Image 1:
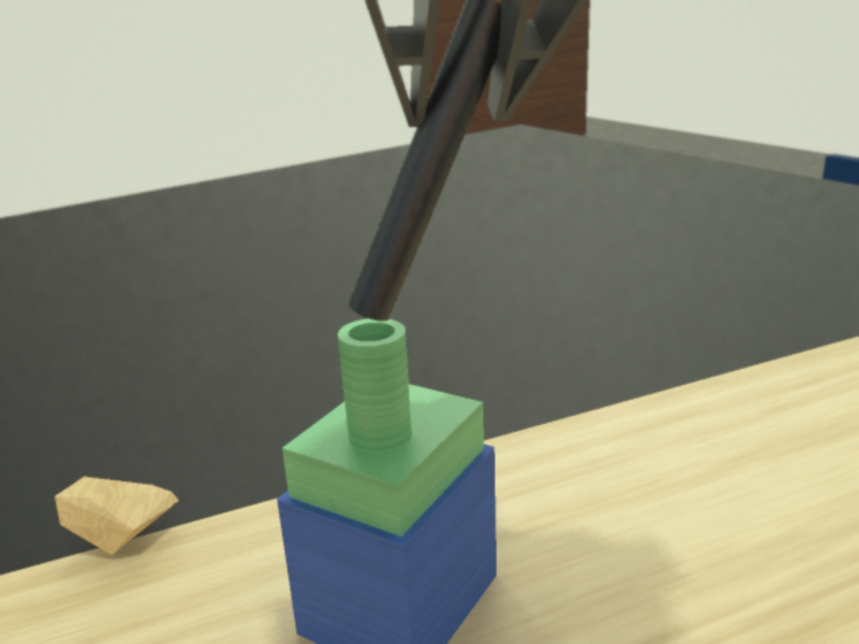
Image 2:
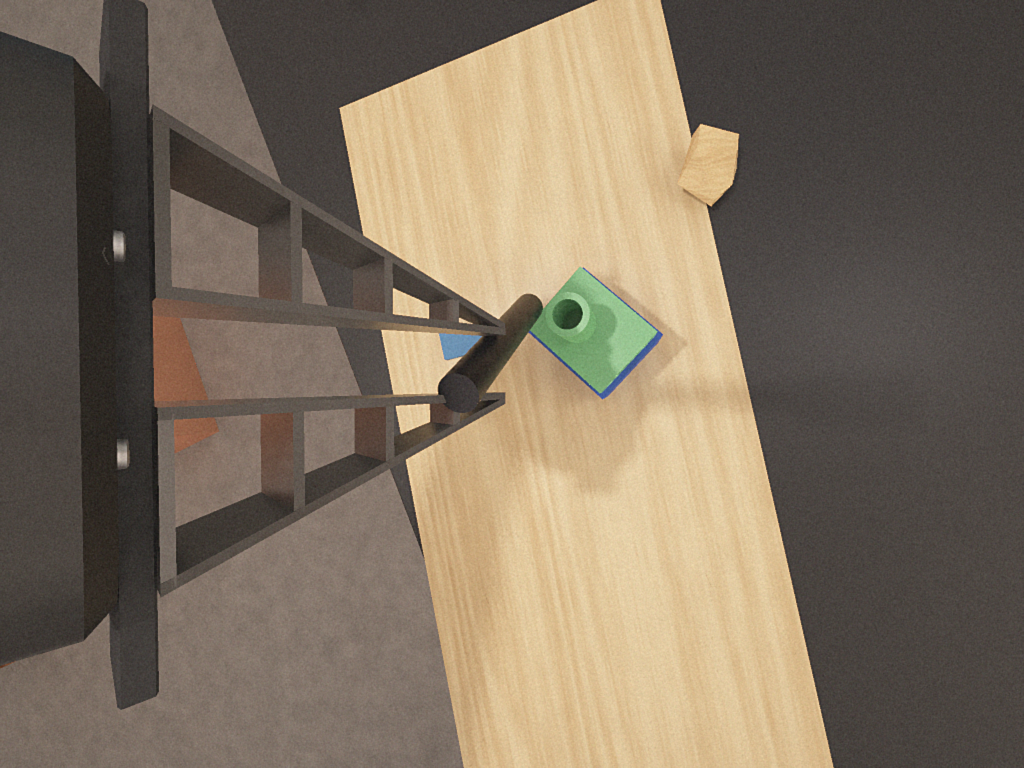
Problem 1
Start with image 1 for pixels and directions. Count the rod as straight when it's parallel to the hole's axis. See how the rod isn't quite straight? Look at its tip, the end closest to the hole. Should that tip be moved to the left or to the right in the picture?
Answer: Right
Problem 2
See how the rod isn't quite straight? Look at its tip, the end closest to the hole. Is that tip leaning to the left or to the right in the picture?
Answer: Left
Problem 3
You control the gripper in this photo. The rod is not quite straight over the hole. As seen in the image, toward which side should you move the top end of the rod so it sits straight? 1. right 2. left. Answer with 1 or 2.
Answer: 2
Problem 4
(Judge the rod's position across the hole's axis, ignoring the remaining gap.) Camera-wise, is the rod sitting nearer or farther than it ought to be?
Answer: nearer
